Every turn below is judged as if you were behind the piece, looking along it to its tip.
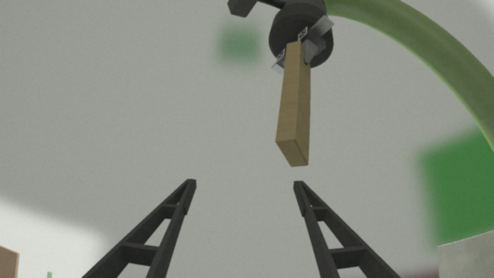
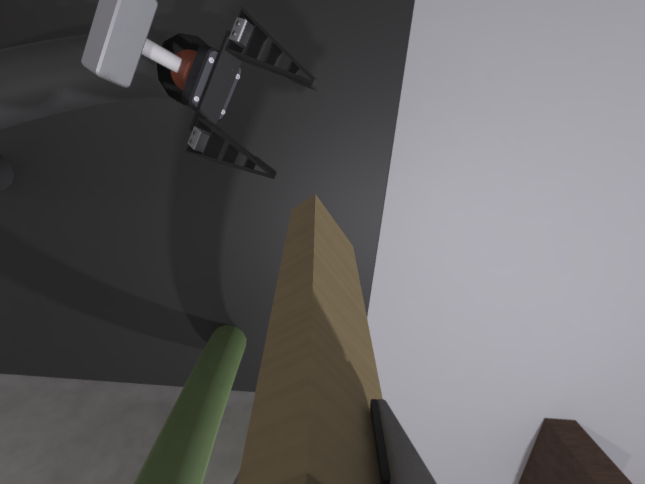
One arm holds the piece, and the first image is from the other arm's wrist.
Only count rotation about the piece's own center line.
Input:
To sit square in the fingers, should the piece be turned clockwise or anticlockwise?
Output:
Clockwise
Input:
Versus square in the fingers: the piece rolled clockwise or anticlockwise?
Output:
Anticlockwise
